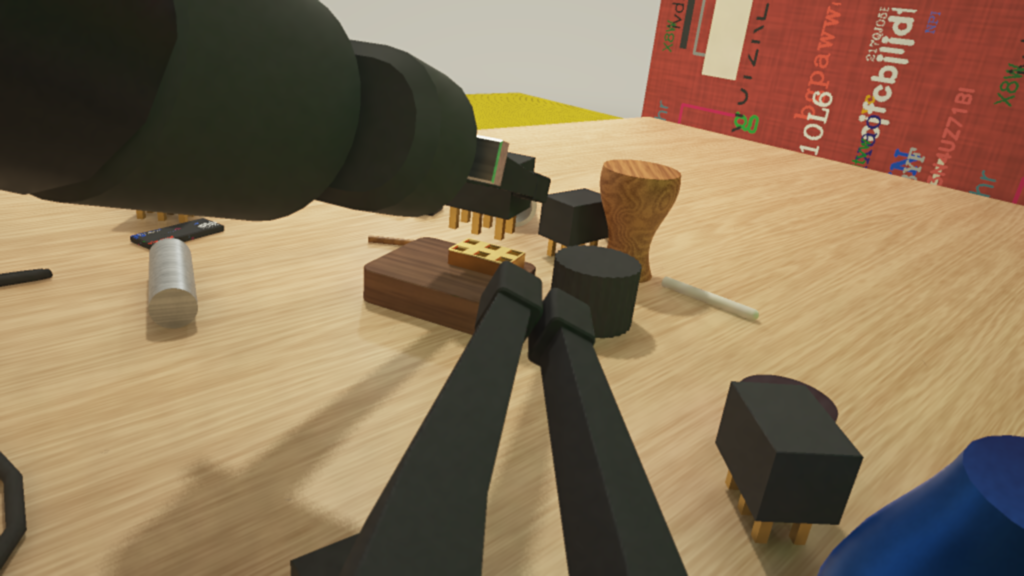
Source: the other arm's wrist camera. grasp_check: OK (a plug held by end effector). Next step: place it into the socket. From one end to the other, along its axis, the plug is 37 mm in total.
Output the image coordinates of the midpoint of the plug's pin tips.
(481, 230)
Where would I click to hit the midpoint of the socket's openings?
(487, 250)
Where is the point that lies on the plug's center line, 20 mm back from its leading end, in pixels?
(485, 189)
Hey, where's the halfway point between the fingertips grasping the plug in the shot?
(491, 178)
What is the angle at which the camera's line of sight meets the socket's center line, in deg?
70 deg
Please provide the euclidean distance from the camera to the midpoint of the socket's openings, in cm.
34.3 cm
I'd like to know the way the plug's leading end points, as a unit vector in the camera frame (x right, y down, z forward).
[-0.10, 0.91, 0.40]
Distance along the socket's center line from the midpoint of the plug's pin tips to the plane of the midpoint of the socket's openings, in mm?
12.8 mm
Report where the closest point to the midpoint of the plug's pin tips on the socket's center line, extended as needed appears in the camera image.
(489, 226)
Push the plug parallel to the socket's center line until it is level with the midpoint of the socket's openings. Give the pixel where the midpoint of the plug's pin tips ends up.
(479, 254)
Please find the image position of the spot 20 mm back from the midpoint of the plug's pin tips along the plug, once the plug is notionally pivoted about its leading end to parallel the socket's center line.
(485, 189)
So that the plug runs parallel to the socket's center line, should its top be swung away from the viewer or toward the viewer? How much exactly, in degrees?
0 deg
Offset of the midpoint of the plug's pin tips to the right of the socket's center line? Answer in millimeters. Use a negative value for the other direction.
-3.6
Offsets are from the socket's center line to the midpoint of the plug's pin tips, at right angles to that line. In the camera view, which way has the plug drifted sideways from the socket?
To the left
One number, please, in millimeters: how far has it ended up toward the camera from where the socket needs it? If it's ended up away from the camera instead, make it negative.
+7.0 mm
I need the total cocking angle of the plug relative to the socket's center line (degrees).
0 deg
